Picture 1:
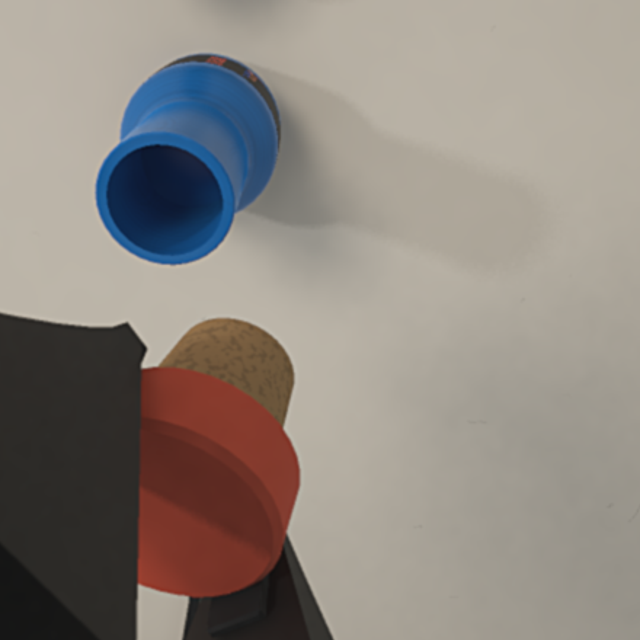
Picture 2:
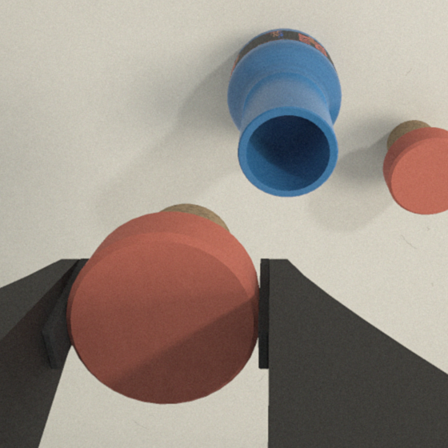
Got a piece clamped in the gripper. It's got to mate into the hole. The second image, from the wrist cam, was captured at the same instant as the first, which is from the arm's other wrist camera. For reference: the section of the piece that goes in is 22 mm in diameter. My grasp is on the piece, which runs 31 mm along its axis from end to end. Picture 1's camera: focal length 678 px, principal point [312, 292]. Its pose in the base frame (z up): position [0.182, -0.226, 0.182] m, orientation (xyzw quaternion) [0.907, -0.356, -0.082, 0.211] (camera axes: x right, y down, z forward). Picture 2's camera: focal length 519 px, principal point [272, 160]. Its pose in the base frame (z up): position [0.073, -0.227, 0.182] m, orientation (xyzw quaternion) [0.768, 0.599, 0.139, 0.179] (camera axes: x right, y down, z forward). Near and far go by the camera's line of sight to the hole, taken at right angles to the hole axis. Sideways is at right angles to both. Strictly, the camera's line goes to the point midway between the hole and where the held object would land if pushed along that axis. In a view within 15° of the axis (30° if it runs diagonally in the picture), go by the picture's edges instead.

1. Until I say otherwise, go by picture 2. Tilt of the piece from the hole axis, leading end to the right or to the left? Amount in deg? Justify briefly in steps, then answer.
Leading end at [187, 246]
30 mm back along its center line: [163, 322]
If it were straight, that would be at [160, 354]
The difference has a component of 1.8 px to the right
At about 6.2 px/mm, that's 1.8 / 6.2 = 0.3 mm
Its rear end leans asin(0.3 / 30) = 1° that way, so its leading end points to the left
Final answer: 1° left
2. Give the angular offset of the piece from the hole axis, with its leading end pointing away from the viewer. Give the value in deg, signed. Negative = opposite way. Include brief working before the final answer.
If it were straight, the piece would be seen about 37° from end-on
It's seen about 24° from end-on
Its rear end leans 37 - 24 = 13° toward the viewer, so its leading end points away from the viewer
Final answer: 13
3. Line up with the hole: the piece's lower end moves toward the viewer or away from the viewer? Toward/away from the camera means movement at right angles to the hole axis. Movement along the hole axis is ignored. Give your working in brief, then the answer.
Picture 2: leading end at [187, 246], hole at [288, 154]
Picture 1: leading end at [234, 369], hole at [164, 202]
Let g be the gap along the axis, d the offset away from picture 2's camera, and s the offset to the right in picture 2
s ≈ -21.8 mm
In picture 2 it looks 18.6 mm out along the axis: 0.43 g + 0.89 d + 0.16 s = 18.6
In picture 1 it looks 17.3 mm out along the axis: 0.38 g - 0.77 d - 0.51 s = 17.3
Solving: g = 33.6 mm, d = 8.6 mm
Final answer: Toward
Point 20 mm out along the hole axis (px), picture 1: [141, 240]
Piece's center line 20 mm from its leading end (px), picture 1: [190, 457]
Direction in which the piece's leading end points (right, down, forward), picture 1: [0.20, -0.50, 0.84]
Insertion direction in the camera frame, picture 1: [0.00, -0.44, 0.90]
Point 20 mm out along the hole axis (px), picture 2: [290, 191]
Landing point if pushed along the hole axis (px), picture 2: [205, 174]
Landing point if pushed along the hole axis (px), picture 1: [251, 280]
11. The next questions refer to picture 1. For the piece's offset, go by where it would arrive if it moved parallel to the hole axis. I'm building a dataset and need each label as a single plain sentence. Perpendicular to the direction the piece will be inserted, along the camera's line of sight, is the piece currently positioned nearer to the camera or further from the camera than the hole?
It is positioned further from the camera.
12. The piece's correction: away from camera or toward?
Toward the camera.
